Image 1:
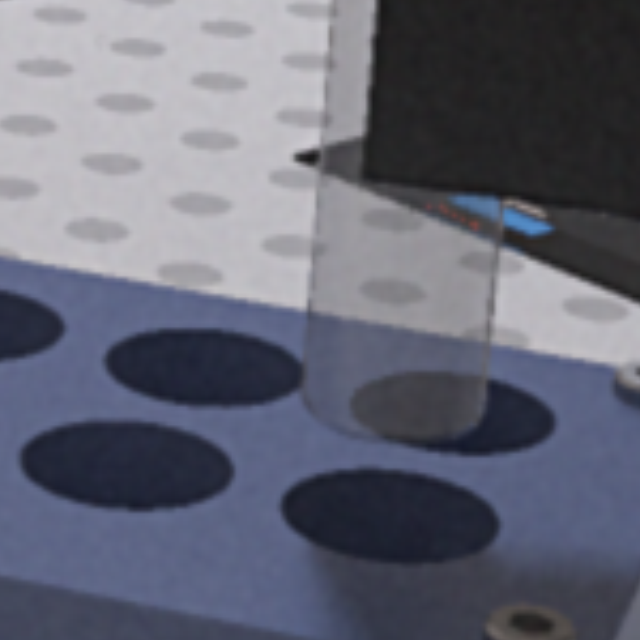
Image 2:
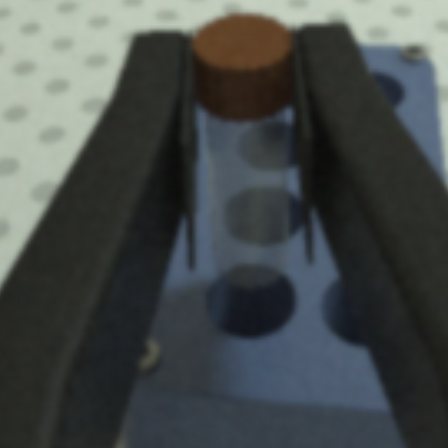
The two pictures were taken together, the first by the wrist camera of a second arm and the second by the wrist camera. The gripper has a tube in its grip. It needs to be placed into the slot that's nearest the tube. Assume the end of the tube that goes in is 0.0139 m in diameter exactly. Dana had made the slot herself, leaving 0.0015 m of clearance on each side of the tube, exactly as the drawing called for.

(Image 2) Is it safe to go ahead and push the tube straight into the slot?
Yes. It's lined up and straight, so push it straight in.
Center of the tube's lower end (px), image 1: x=391, y=411
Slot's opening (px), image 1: x=390, y=514
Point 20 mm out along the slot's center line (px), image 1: x=414, y=273
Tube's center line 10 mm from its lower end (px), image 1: x=402, y=289
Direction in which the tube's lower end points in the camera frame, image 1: [-0.05, 0.92, 0.40]
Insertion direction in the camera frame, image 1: [-0.06, 0.91, 0.40]
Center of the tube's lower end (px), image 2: x=251, y=260
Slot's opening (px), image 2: x=251, y=299
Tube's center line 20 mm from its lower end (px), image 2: x=247, y=168
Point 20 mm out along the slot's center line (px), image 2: x=247, y=211
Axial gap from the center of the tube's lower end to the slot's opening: 8 mm
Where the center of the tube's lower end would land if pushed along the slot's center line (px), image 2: x=253, y=296
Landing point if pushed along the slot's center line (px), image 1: x=381, y=511
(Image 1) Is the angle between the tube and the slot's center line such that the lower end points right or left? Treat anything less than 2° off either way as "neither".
neither
